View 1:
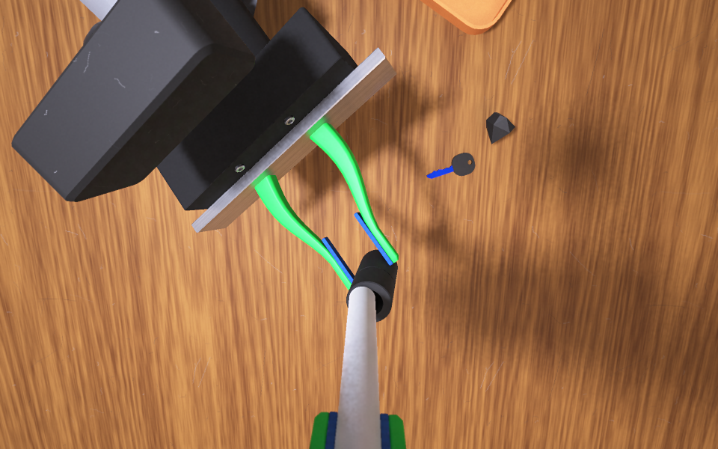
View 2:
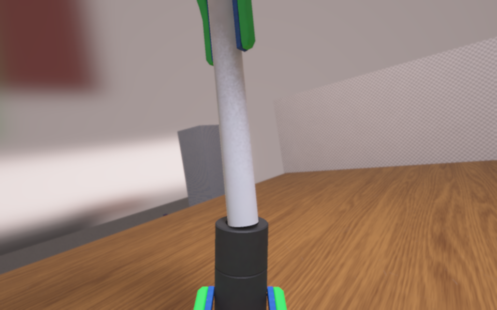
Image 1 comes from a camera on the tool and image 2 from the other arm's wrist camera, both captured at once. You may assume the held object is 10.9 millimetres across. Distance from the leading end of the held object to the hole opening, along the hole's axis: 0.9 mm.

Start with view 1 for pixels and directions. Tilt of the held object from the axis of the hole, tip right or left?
left
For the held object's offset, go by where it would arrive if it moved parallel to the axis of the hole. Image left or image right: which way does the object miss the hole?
Image left
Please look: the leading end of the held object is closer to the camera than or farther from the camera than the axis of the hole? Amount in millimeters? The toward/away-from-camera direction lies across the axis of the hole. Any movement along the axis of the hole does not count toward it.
2 mm closer
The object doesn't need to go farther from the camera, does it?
Yes, it does.
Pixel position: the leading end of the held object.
(362, 298)
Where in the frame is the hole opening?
(368, 302)
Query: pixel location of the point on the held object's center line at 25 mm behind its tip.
(361, 333)
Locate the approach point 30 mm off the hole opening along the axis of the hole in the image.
(356, 346)
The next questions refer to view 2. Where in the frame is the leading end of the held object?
(243, 222)
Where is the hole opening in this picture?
(241, 222)
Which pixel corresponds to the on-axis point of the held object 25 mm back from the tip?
(236, 152)
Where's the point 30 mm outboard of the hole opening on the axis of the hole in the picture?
(243, 141)
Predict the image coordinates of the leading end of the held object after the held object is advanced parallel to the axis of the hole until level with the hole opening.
(243, 225)
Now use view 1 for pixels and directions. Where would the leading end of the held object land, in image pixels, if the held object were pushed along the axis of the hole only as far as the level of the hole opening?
(362, 297)
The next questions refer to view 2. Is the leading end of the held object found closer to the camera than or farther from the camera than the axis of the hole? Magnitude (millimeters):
4 mm closer
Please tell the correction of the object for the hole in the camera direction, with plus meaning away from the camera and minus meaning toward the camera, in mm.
+4 mm
